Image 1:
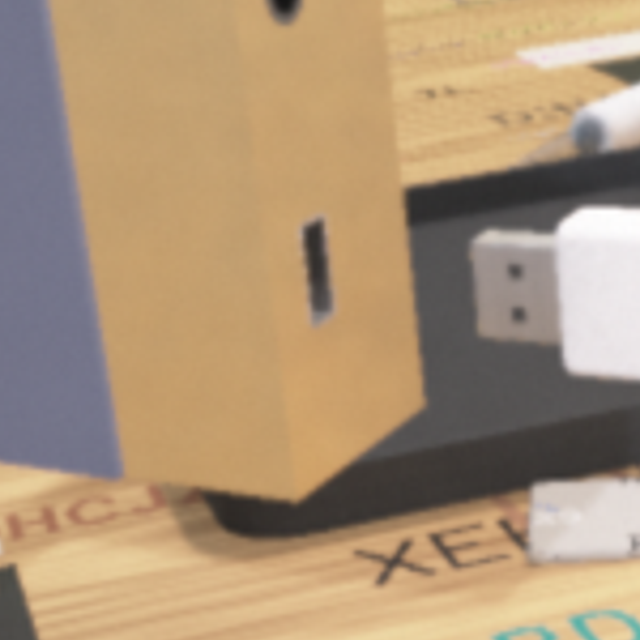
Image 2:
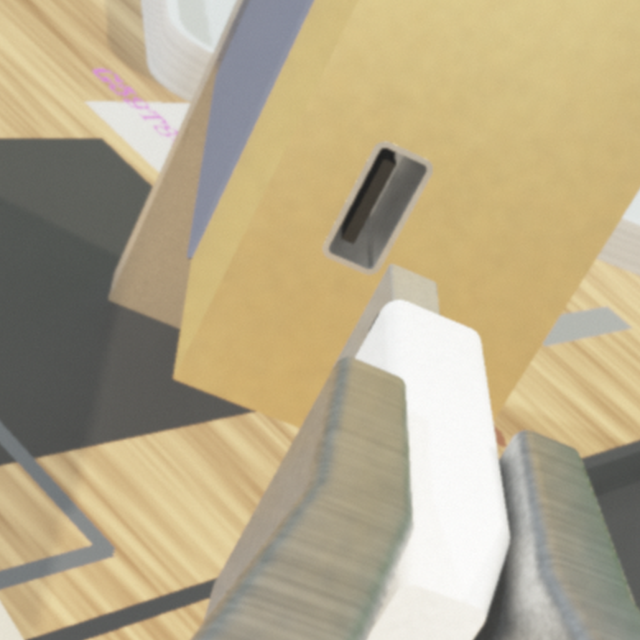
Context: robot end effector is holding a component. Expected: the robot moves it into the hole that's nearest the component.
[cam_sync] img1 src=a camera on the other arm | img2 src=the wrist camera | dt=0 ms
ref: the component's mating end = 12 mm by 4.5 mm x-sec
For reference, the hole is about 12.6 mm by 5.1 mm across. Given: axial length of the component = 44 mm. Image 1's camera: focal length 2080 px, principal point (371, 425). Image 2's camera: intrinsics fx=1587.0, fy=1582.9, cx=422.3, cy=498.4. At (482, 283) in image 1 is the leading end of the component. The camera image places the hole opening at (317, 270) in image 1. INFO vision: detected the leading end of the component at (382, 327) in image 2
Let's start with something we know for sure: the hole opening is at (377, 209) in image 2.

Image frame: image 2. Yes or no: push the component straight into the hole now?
Yes. It's lined up and straight, so slide it straight in.
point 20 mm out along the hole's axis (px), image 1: (459, 281)
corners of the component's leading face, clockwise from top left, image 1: (469, 241), (487, 229), (495, 325), (478, 337)
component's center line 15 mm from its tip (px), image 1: (598, 292)
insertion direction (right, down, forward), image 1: [-0.86, -0.10, 0.50]
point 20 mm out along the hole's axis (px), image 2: (382, 308)
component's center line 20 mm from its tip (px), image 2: (389, 457)
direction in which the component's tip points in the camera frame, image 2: [-0.05, -0.59, 0.81]
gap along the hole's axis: 23 mm
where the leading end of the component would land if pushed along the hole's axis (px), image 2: (376, 209)
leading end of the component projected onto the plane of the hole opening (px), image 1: (317, 271)
